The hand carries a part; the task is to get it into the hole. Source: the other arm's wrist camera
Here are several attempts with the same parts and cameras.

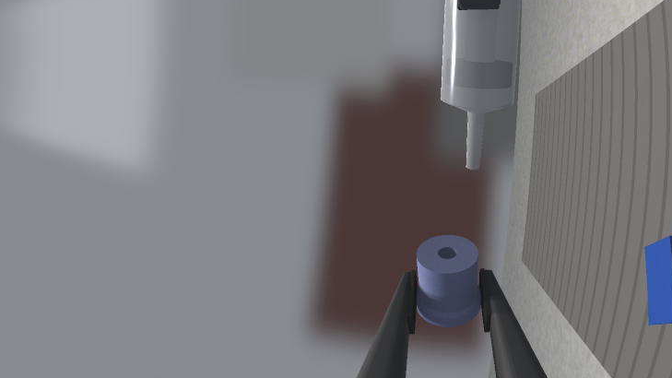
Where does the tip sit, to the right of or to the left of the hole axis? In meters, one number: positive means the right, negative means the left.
+0.0075
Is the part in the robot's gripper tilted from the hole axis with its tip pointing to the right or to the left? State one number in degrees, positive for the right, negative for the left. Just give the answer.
-4
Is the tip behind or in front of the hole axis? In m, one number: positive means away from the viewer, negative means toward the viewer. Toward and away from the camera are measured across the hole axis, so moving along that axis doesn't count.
+0.0051
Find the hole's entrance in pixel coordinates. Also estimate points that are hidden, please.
(447, 252)
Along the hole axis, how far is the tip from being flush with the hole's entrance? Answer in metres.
0.0266 m

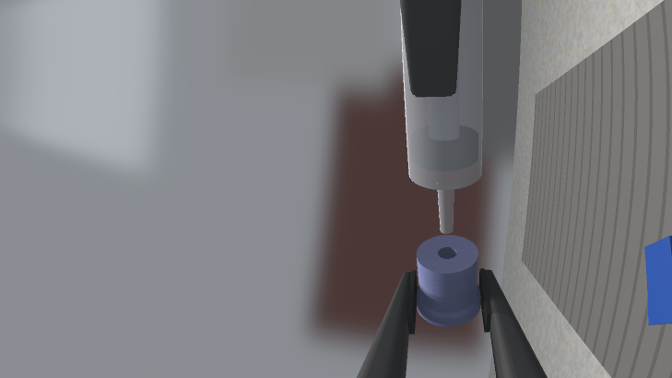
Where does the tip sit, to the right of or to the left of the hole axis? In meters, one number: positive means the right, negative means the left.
0.0000
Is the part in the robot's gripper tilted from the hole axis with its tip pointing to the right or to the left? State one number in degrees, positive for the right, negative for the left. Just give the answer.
0
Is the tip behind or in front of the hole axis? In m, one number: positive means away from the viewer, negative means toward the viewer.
0.0000
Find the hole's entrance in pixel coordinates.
(447, 252)
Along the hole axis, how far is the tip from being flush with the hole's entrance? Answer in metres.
0.0086 m

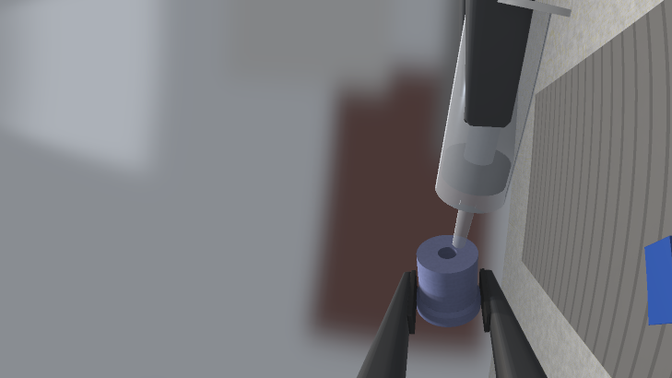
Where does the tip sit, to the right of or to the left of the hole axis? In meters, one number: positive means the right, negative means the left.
+0.0034
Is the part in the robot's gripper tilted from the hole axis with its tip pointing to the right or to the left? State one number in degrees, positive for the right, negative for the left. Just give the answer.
-10
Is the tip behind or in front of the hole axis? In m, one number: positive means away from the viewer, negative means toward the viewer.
+0.0002
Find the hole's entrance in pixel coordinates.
(447, 252)
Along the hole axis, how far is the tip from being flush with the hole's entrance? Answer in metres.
0.0032 m
